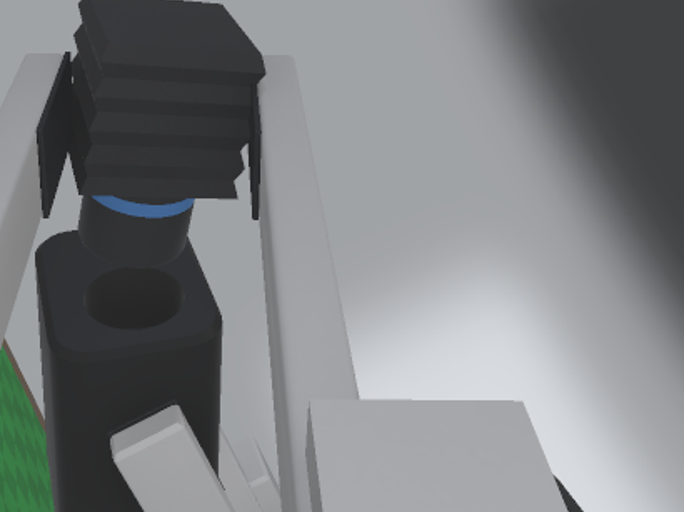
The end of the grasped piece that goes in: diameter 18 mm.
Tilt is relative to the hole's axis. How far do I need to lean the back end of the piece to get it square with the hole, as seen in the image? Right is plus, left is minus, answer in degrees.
-9.6°
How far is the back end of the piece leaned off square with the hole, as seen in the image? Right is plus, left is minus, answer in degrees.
9.6°
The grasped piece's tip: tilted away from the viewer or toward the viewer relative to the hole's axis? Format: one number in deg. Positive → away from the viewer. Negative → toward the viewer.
-0.9
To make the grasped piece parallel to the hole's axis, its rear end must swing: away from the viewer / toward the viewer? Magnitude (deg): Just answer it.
Toward, 0.9°
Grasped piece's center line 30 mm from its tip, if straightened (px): (128, 70)
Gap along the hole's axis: 25 mm
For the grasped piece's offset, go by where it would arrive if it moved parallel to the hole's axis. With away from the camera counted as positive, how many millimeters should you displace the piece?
17 mm
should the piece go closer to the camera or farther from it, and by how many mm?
farther from the camera, 17 mm
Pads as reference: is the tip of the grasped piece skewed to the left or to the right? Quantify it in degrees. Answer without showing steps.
Left, 10.1°
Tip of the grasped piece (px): (131, 237)
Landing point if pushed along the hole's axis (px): (133, 357)
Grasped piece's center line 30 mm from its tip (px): (161, 71)
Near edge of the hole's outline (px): (134, 329)
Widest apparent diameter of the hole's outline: 101 px
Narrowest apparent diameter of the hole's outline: 63 px
